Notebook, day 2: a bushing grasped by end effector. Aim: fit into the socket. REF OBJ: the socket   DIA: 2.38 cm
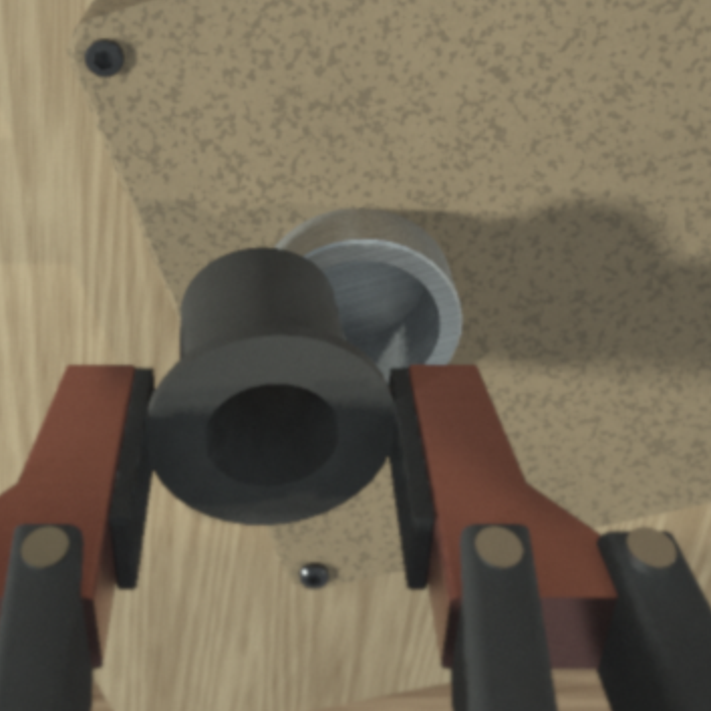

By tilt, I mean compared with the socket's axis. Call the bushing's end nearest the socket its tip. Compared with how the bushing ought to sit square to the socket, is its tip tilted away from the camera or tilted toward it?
Toward it
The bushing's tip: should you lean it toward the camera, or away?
away
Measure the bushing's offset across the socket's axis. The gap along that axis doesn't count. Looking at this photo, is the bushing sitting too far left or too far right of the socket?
It's sitting too far left.
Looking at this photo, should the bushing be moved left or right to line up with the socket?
It should be moved right.
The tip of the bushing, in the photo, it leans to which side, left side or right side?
left
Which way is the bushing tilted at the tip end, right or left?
Left
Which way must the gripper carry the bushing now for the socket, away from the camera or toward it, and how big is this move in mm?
Away from the camera, 5.1 mm.
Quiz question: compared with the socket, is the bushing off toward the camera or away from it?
Toward it
